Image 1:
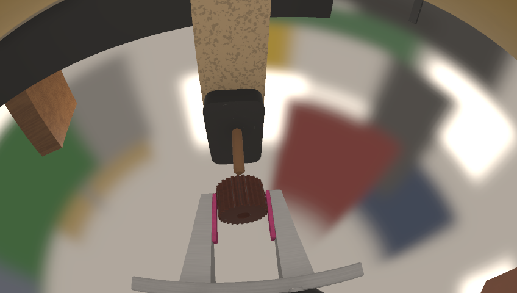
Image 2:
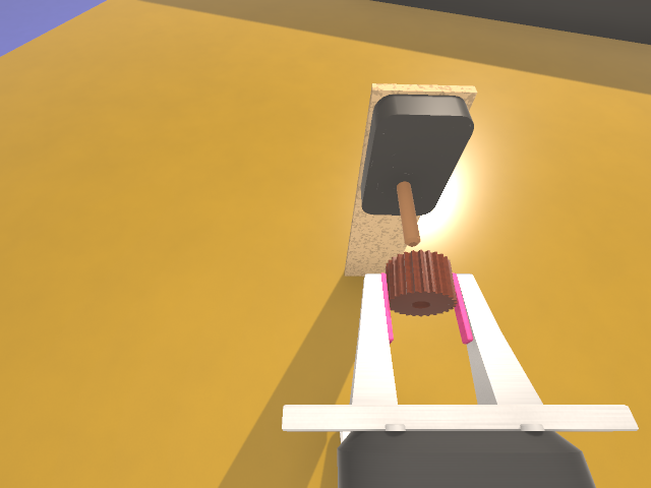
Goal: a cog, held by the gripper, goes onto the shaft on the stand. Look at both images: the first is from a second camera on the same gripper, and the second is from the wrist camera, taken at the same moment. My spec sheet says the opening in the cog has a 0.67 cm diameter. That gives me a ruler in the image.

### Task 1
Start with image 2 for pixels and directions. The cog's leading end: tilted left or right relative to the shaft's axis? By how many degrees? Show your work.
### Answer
Leading end at (417, 266)
10 mm back along its center line: (419, 290)
If it were straight, that would be at (421, 290)
The difference has a component of 1.6 px left
At about 2.86 px/mm, that's 1.6 / 2.86 = 0.6 mm
Its tail end leans asin(0.6 / 10) = 3° that way, so its leading end points right
So: Right, 3°

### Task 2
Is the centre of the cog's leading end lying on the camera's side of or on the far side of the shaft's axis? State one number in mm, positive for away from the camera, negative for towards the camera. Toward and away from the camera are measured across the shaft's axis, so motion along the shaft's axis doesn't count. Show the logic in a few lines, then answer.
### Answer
Image 2: leading end at (417, 266), shaft at (413, 244)
Image 1: leading end at (239, 187), shaft at (239, 173)
Let g be the gap along the axis, d the offset away from image 2's camera, and s the offset to the right in image 2
s ≈ 0.2 mm
In image 2 it looks 8.4 mm out along the axis: 0.86 g + 0.52 d = 8.4
In image 1 it looks 7.4 mm out along the axis: 0.83 g - 0.53 d + 0.18 s = 7.4
Solving: g = 9.3 mm, d = 0.7 mm
So: +0.7

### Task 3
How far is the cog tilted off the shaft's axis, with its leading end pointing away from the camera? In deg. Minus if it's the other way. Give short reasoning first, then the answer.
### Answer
If it were straight, the cog would be seen about 63° from end-on
It's seen about 62° from end-on
Its tail end leans 63 - 62 = 1° towards the camera, so its leading end points away from the camera
So: +1
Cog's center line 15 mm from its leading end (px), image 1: (243, 214)
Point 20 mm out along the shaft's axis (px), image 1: (241, 206)
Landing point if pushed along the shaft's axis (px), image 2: (413, 245)
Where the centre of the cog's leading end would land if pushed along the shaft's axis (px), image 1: (238, 172)

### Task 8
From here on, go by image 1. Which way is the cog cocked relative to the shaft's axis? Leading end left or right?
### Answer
Left
